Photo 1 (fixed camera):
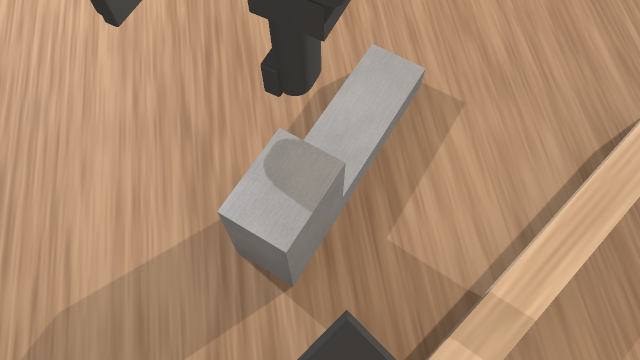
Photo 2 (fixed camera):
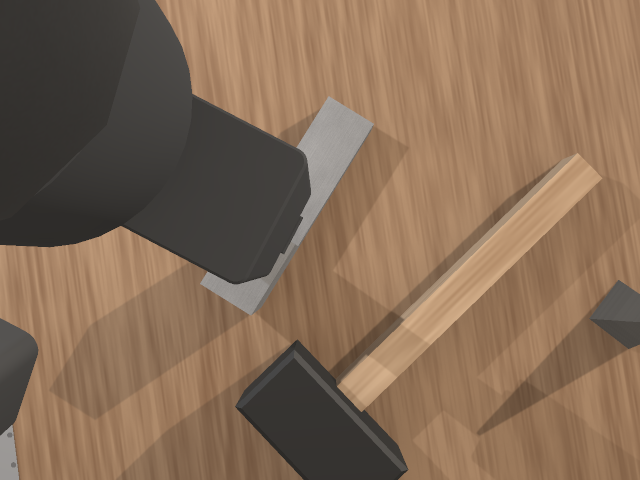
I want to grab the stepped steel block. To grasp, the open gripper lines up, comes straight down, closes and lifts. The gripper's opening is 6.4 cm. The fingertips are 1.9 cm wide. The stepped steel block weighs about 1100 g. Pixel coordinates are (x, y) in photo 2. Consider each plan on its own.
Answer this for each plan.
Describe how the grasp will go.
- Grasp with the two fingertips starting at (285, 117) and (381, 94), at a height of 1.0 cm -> It slips out as the fingers close.
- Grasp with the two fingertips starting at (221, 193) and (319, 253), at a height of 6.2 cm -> The fingers miss it, and close on air.
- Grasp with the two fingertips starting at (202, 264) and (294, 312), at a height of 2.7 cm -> It swings in the fingers, since they grip too far from its center of mass.
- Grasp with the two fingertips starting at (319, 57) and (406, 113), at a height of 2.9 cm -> The fingers miss it, and close on air.
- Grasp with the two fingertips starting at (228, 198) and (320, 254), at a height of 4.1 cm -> It's held firmly, and lifts cleanly.
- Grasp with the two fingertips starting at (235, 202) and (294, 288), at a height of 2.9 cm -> It swings in the fingers, since they grip too far from its center of mass.
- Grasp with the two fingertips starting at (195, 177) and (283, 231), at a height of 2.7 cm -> A finger hits the stepped steel block on the way in.
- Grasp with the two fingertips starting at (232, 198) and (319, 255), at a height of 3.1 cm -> It's held firmly, and lifts cleanly.
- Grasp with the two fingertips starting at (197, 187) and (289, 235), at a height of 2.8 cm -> A finger hits the stepped steel block on the way in.
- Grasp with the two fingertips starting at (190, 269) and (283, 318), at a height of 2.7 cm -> It swings in the fingers, since they grip too far from its center of mass.
